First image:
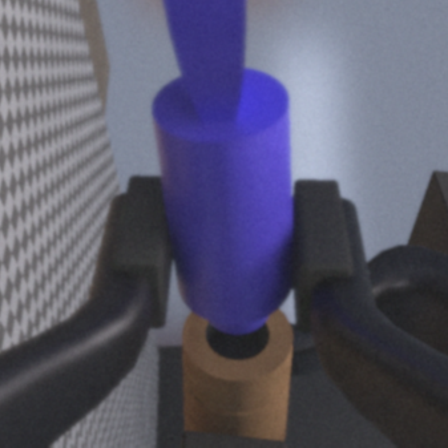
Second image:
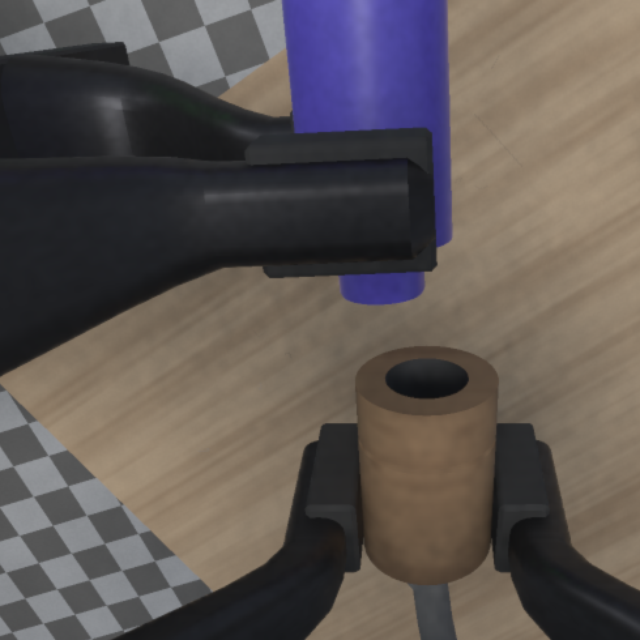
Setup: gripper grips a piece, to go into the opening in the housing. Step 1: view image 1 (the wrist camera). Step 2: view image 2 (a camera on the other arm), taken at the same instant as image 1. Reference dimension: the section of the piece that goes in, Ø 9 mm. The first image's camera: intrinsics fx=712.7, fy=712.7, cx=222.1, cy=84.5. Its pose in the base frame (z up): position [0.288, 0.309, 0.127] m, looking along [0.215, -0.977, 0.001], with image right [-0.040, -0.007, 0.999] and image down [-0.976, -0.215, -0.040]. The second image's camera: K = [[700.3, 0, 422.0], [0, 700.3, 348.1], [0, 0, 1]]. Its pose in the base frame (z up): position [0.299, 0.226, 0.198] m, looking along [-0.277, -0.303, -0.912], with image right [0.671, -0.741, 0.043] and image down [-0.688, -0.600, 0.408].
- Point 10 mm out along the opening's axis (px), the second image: (426, 294)
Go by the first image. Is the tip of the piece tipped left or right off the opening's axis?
Right
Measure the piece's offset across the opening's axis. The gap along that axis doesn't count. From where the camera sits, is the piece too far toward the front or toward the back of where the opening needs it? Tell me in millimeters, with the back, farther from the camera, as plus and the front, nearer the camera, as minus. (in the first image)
-4.7 mm
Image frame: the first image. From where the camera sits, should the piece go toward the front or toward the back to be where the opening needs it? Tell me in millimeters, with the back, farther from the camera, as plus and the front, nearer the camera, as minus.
+4.7 mm
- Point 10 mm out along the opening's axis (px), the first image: (238, 283)
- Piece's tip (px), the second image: (382, 292)
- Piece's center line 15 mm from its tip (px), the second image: (373, 145)
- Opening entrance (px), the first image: (237, 333)
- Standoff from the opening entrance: 10.3 mm
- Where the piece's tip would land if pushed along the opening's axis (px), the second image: (385, 377)
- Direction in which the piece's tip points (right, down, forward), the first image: [0.07, 0.85, 0.53]
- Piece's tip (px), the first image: (238, 307)
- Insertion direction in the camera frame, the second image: [0.01, 0.89, 0.45]
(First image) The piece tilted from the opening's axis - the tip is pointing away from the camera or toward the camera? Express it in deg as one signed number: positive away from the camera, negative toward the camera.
2
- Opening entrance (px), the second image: (426, 377)
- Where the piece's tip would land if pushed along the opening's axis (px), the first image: (236, 360)
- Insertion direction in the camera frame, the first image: [-0.01, 0.87, 0.50]
